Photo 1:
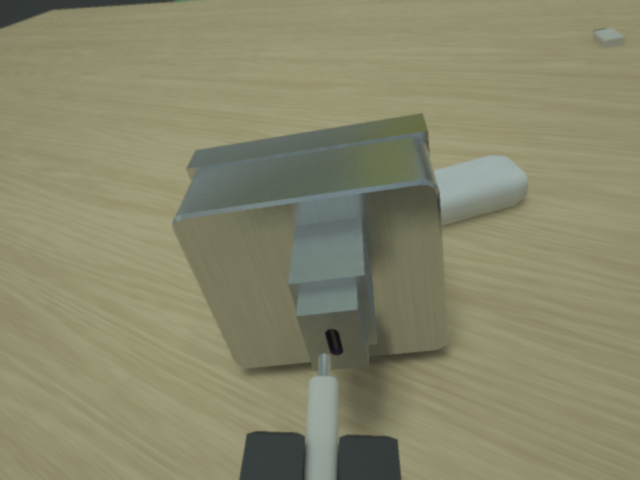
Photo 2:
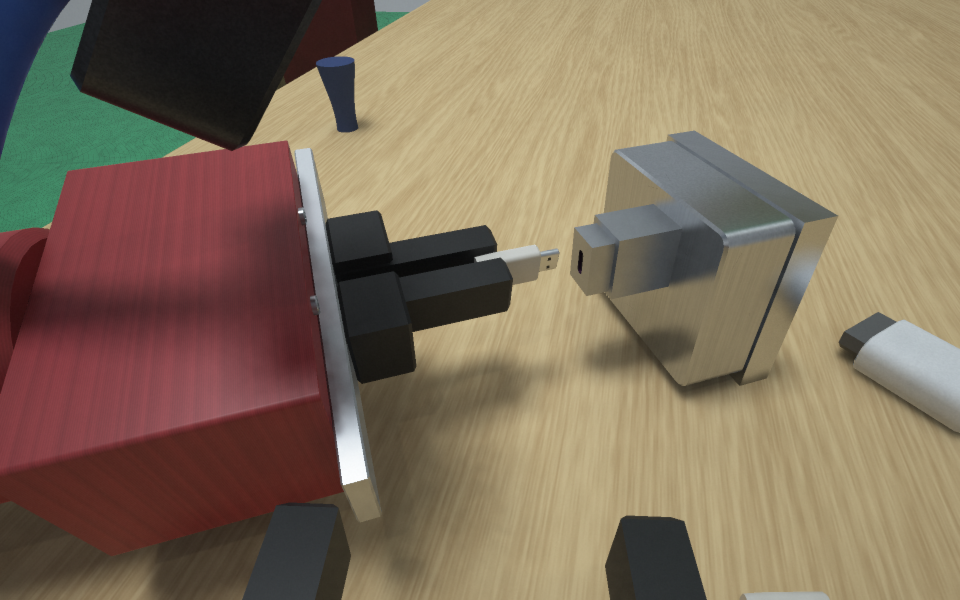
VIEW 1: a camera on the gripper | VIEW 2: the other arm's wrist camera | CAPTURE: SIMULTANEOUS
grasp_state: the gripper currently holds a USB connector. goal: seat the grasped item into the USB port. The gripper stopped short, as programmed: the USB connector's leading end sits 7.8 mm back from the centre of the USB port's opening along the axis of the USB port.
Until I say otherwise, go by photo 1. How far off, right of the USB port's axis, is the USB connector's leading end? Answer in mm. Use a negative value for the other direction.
-2.0

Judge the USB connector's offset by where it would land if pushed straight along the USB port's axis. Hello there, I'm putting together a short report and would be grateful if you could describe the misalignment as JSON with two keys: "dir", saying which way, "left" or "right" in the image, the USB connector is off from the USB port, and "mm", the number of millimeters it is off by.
{"dir": "left", "mm": 2.0}

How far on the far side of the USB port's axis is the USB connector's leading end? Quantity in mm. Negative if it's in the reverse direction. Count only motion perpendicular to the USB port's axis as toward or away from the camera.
-1.8

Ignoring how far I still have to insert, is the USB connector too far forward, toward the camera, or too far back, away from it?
It's too far forward.

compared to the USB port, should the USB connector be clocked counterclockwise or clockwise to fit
counterclockwise

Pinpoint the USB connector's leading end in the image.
(324, 365)

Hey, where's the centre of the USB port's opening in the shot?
(334, 342)

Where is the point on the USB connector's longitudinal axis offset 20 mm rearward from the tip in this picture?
(321, 460)

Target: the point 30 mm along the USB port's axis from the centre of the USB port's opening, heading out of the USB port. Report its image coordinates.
(332, 478)

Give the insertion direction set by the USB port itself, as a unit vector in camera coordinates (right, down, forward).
[0.03, -0.61, 0.79]

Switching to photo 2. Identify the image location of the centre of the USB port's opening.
(580, 262)

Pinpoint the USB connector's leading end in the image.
(556, 258)

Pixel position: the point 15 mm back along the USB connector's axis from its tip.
(513, 267)

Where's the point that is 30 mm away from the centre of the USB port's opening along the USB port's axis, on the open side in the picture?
(493, 280)

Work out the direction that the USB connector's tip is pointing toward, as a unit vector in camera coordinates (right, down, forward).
[0.96, -0.20, 0.21]

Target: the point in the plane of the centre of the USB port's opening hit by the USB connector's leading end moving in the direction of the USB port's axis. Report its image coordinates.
(578, 253)

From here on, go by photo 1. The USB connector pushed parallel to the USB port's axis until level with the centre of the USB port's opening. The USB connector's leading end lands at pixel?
(325, 336)
